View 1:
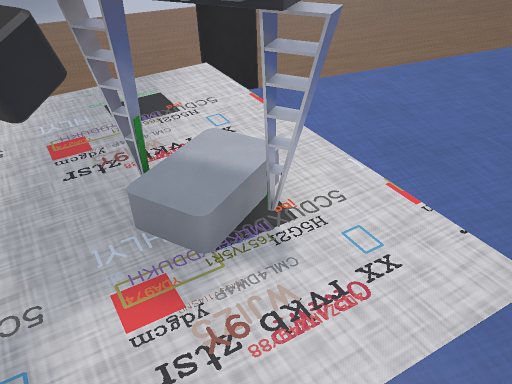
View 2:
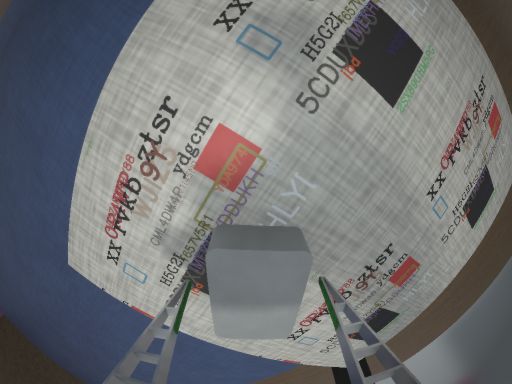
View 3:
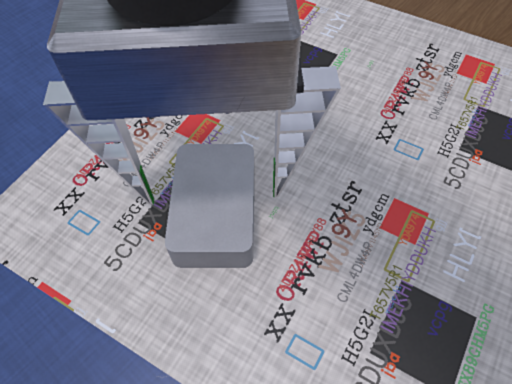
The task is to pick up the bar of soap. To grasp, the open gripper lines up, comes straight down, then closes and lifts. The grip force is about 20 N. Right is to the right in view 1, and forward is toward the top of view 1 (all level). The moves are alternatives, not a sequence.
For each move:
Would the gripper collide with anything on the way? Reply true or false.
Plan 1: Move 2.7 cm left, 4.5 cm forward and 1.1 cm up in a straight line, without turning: true
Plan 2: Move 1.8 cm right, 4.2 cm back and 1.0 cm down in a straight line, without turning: true
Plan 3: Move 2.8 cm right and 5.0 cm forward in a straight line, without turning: false
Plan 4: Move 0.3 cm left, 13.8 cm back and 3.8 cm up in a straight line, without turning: true
